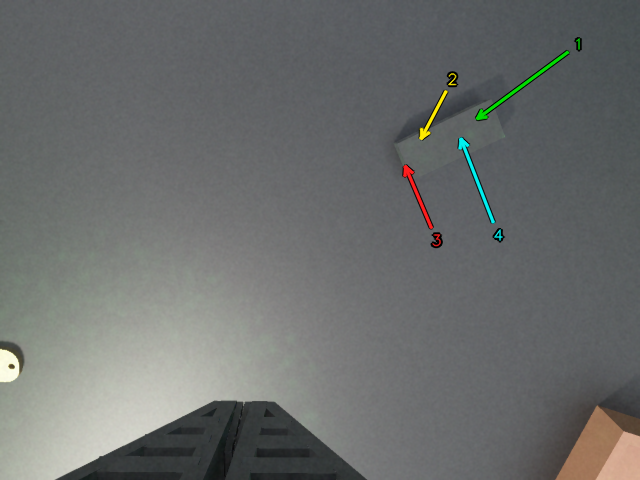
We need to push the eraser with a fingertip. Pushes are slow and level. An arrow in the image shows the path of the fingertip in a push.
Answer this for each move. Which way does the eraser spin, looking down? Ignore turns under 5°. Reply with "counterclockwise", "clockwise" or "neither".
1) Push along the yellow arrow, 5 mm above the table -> counterclockwise
